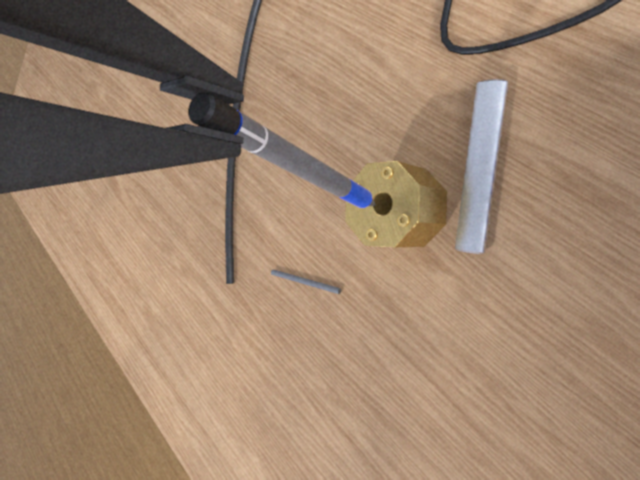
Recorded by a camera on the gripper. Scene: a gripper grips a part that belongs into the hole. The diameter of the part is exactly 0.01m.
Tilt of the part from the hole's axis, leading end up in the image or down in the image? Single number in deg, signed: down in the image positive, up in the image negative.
9
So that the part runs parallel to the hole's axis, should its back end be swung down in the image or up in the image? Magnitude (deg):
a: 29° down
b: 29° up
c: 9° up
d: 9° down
d
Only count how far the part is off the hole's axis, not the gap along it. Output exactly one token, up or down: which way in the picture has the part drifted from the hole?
down
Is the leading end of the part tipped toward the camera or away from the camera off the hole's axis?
away
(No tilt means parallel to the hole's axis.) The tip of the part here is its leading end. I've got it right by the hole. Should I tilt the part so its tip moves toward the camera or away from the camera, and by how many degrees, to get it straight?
Tip toward the camera, 9°
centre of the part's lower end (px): (374,205)
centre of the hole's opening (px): (382,203)
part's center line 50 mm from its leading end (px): (336,183)
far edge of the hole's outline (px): (372,202)
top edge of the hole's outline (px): (383,192)
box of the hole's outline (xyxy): [372, 192, 392, 215]
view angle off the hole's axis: 31°
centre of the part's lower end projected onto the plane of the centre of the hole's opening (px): (382,206)
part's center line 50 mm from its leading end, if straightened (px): (318,198)
